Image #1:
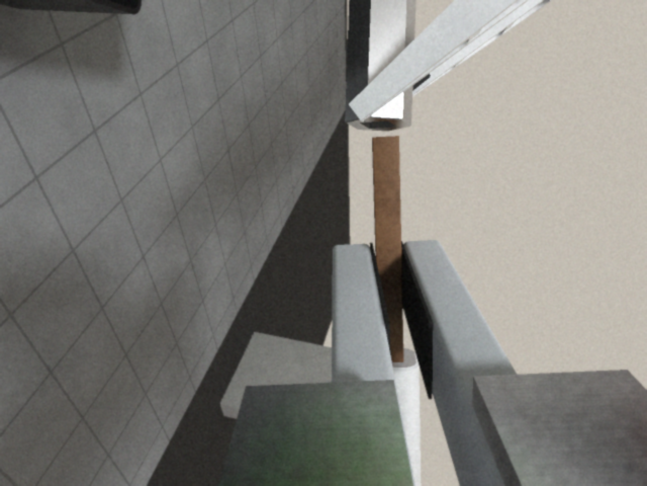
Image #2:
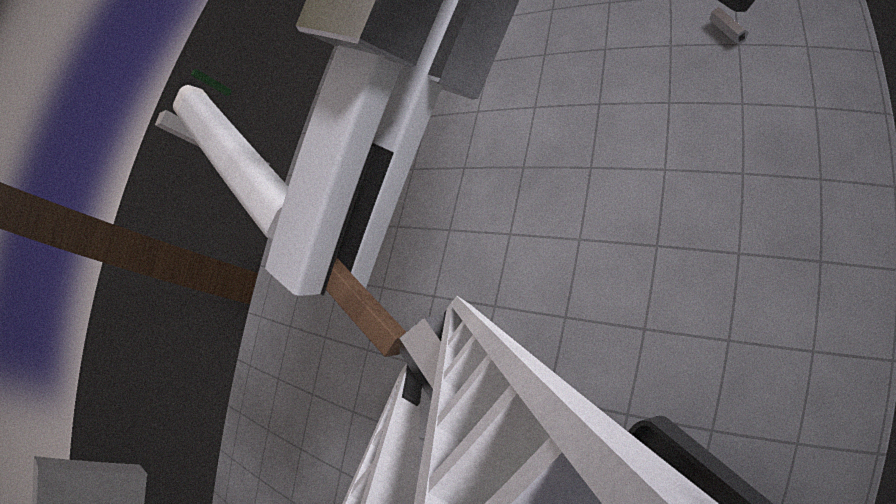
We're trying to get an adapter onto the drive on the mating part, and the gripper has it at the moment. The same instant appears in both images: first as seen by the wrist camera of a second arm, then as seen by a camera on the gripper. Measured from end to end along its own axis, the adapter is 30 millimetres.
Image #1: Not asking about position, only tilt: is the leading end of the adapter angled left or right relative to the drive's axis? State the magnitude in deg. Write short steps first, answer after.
Leading end at [378, 124]
20 mm back along its center line: [381, 34]
If it were straight, that would be at [375, 30]
The difference has a component of 5.7 px right
At about 4.57 px/mm, that's 5.7 / 4.57 = 1.2 mm
Its rear end leans asin(1.2 / 20) = 3° that way, so its leading end points left
Answer: Left, 3 degrees
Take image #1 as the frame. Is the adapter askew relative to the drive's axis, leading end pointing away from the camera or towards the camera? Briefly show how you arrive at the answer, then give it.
Leading end at [378, 124]
20 mm back along its center line: [381, 34]
If it were straight, that would be at [375, 30]
The difference has a component of 3.4 px away from the camera
At about 1.07 px/mm, that's 3.4 / 1.07 = 3.2 mm
Its rear end leans asin(3.2 / 20) = 9° that way, so its leading end points towards the camera
Answer: Towards
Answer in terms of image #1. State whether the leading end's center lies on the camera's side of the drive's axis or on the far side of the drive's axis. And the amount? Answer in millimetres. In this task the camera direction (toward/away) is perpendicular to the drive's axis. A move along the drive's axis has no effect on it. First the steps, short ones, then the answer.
Image #1: leading end at [378, 124], drive at [385, 136]
Image #2: leading end at [422, 332], drive at [398, 346]
Let g be the gap along the axis, d the offset away from image #1's camera, and s the offset to the right in image #1
s ≈ -1.5 mm
In image #1 it looks 2.7 mm out along the axis: 1.0 g - 0.03 d = 2.7
In image #2 it looks 6.7 mm across the axis (right is positive): -0.87 d - 0.5 s = 6.7
Solving: g = 2.5 mm, d = -6.8 mm
Answer: Camera's side, 6.8 mm
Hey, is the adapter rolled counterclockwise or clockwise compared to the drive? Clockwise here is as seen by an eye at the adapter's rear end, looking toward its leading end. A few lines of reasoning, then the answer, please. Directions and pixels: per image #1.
Across its leading end, its midline runs from [351, 126] to [406, 123]
Matched to the drive, that would run from [349, 124] to [407, 125]
So it's rolled about 18° clockwise
Answer: Clockwise
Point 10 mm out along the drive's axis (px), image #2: [424, 374]
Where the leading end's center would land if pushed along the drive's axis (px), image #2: [415, 325]
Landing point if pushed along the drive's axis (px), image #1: [378, 136]
